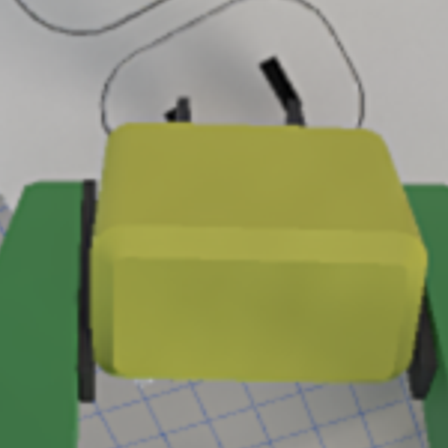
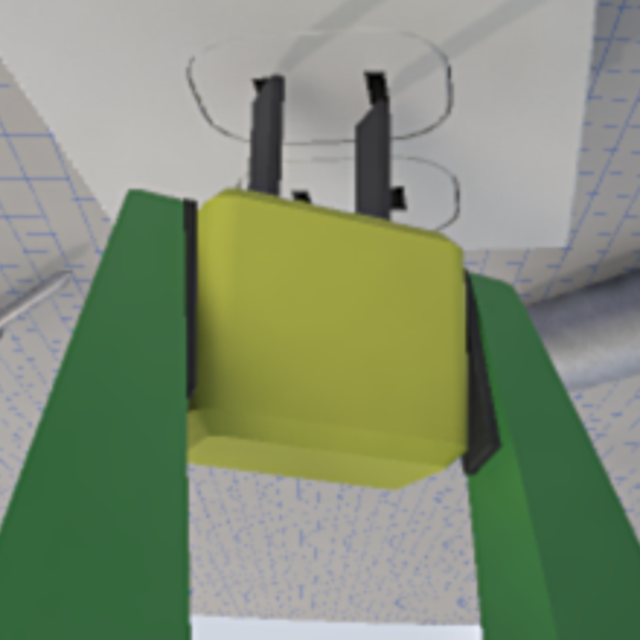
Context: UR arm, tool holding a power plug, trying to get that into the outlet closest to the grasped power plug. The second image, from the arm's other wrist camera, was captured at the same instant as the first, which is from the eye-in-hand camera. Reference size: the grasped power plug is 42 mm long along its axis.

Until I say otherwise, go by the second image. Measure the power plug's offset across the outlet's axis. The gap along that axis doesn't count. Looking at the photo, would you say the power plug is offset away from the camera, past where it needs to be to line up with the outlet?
No
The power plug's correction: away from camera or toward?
Away from the camera.
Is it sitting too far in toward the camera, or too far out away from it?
Too far in toward the camera
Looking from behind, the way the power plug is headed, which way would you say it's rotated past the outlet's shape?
Clockwise.
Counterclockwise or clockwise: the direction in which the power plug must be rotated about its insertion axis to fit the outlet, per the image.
counterclockwise
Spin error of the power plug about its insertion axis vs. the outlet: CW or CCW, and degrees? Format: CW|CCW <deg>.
CW 31
